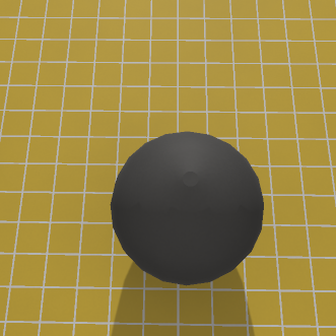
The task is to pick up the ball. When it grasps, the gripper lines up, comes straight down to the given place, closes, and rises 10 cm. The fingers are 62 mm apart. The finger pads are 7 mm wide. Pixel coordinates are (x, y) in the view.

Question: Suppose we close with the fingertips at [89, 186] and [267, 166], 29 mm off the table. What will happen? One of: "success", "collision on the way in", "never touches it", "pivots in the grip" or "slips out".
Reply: success
